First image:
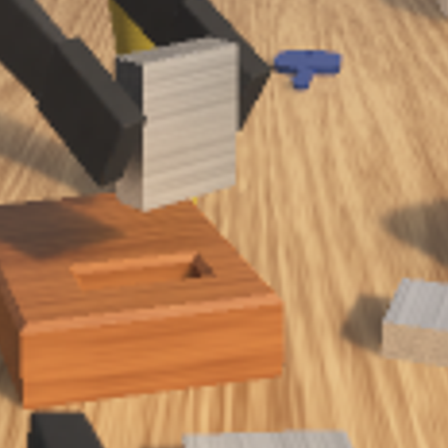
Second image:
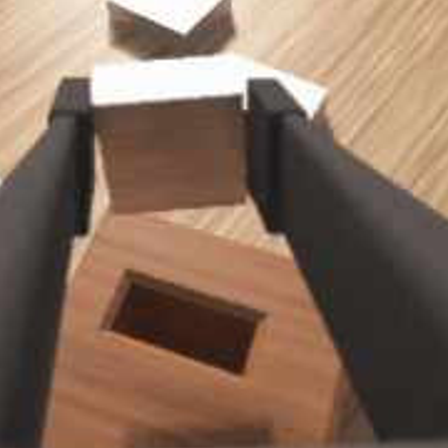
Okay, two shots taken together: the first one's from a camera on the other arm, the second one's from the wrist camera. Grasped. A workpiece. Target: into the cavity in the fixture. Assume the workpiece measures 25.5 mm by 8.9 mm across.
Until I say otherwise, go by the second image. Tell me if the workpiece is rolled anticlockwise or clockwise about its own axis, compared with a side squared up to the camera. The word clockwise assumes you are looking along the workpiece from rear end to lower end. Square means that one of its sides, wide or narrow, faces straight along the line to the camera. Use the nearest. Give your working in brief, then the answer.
Across its lower end, its midline runs from (113, 196) to (244, 185)
Square to the camera, that would run from (113, 198) to (243, 183)
So it's rolled about 3° clockwise
Answer: Clockwise

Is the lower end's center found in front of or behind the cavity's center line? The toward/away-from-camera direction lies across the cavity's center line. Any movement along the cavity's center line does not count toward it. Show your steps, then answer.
The second image: lower end at (178, 190), cavity at (182, 322)
The first image: lower end at (176, 193), cavity at (141, 270)
Let g be the gap along the axis, d the offset away from the second image's camera, and s the offset to the right in the second image
s ≈ 1.8 mm
In the second image it looks 23.1 mm out along the axis: 0.48 g + 0.88 d - 0.01 s = 23.1
In the first image it looks 16.5 mm out along the axis: 0.92 g - 0.3 d - 0.26 s = 16.5
Solving: g = 22.9 mm, d = 13.8 mm
Answer: Behind

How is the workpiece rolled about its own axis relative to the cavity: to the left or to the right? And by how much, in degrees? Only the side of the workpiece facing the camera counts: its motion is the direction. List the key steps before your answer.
Across its lower end, its midline runs from (113, 196) to (244, 185)
Matched to the cavity, that would run from (118, 174) to (241, 208)
So it's rolled about 23° to the right
Answer: 23° right
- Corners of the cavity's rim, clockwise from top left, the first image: (76, 268), (192, 255), (206, 273), (88, 287)
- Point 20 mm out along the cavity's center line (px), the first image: (140, 188)
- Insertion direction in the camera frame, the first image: [0.05, 0.94, 0.35]
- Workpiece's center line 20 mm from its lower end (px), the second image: (171, 122)
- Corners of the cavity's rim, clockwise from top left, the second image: (129, 277), (258, 318), (241, 372), (108, 326)
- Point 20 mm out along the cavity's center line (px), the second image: (176, 265)
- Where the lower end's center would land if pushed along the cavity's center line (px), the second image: (185, 258)
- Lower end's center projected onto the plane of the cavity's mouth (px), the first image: (176, 291)

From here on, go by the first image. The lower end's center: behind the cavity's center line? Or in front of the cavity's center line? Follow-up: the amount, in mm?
11.4 mm in front

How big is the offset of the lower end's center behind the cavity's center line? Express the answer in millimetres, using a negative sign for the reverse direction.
-11.4
